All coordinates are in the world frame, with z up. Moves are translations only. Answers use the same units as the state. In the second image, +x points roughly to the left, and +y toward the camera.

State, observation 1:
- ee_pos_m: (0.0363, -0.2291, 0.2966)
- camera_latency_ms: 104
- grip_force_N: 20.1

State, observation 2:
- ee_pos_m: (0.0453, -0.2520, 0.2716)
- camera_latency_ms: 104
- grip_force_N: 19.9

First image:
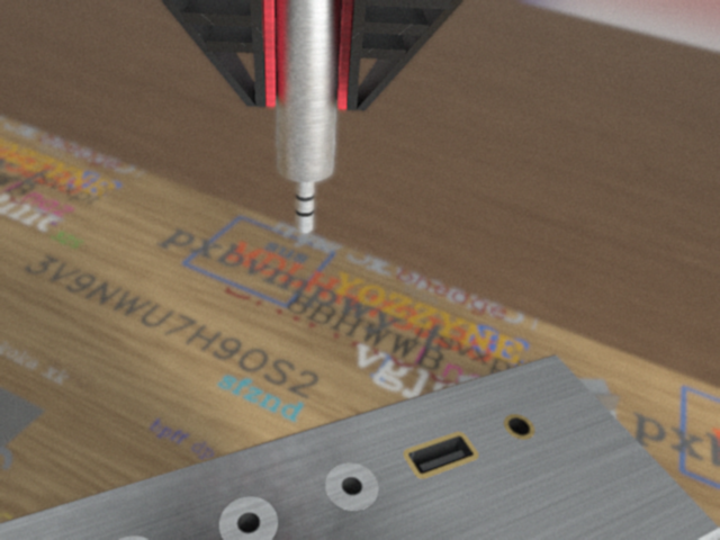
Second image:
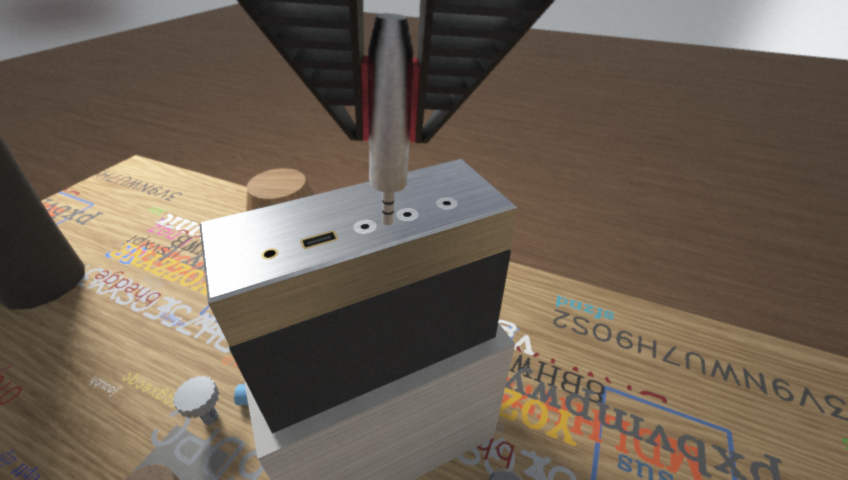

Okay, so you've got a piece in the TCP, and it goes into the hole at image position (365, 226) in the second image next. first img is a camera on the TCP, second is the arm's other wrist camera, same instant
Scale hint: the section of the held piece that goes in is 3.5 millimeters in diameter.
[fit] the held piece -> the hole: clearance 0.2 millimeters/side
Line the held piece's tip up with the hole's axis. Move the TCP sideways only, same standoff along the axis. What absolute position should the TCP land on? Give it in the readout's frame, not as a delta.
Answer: (0.0540, -0.2899, 0.2716)
